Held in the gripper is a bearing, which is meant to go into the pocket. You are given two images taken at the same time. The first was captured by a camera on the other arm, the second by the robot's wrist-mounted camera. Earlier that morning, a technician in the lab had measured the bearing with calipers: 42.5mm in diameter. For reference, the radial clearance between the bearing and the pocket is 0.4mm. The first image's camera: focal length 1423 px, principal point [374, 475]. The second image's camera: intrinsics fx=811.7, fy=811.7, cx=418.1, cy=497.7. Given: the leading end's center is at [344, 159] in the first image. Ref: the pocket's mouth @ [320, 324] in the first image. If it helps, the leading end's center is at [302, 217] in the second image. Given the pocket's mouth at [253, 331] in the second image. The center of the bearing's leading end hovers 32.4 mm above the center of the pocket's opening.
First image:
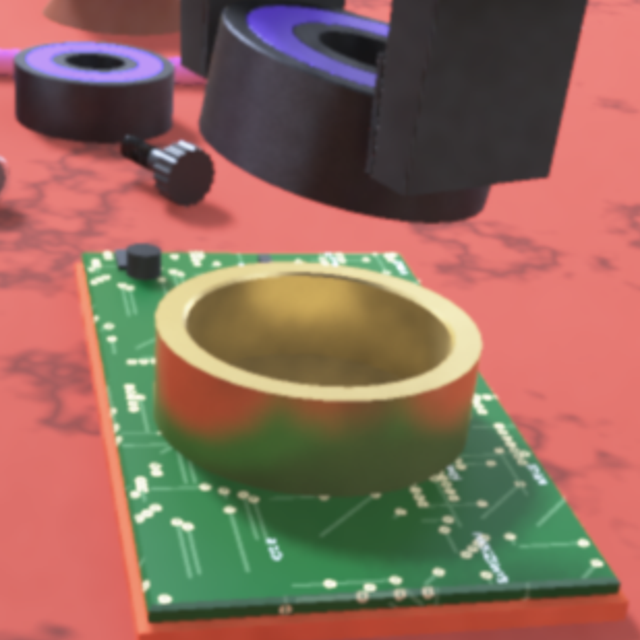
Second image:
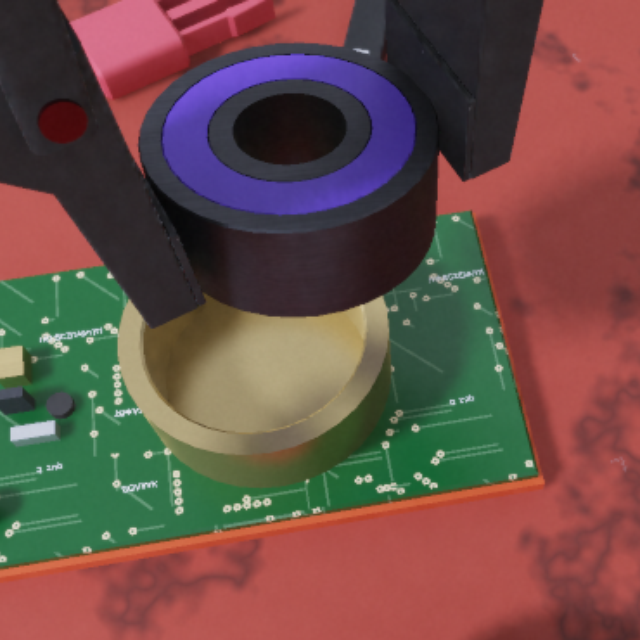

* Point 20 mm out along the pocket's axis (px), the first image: [330, 208]
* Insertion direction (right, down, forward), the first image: [-0.10, 0.86, 0.50]
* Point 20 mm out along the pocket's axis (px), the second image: [231, 267]
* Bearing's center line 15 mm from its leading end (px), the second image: [290, 132]
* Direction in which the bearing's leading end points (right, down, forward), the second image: [-0.01, 0.51, 0.86]
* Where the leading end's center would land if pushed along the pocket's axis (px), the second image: [324, 329]
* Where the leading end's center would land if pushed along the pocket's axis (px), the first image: [325, 362]
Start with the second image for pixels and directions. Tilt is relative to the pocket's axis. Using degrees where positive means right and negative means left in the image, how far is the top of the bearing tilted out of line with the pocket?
3°
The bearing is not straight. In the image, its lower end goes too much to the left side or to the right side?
left
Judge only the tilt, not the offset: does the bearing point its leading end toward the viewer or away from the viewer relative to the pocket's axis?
Toward
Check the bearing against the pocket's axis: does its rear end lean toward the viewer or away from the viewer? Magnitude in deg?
Away, 9 degrees
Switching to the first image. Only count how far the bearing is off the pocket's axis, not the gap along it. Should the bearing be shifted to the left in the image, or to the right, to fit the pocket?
It should be shifted to the left.
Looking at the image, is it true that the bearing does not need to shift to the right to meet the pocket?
Yes
